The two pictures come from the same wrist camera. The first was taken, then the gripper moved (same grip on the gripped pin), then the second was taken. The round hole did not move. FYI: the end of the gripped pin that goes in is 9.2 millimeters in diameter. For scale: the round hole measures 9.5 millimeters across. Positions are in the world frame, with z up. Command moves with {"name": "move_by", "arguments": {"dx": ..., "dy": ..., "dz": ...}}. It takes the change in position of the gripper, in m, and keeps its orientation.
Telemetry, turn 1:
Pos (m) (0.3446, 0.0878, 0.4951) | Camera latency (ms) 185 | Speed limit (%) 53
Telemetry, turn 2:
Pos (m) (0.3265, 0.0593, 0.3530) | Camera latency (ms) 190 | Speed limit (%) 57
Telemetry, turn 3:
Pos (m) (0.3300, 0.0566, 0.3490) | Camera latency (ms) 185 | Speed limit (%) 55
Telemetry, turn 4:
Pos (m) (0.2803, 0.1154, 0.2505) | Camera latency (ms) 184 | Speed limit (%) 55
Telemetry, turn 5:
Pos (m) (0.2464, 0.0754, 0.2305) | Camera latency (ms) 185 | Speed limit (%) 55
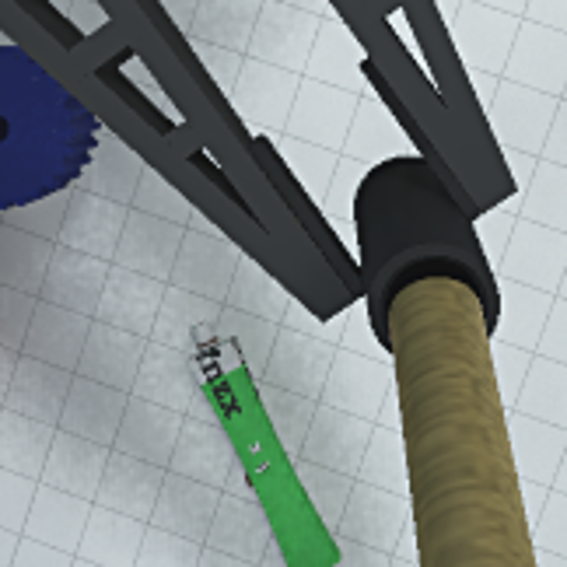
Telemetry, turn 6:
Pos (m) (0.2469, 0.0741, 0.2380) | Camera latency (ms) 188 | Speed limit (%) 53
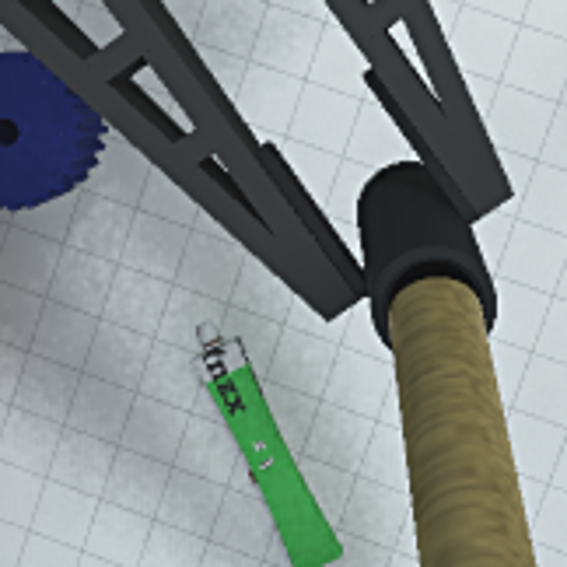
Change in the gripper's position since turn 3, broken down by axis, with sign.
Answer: (-0.0831, 0.0175, -0.1110)
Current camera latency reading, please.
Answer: 188 ms
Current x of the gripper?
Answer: 0.2469 m
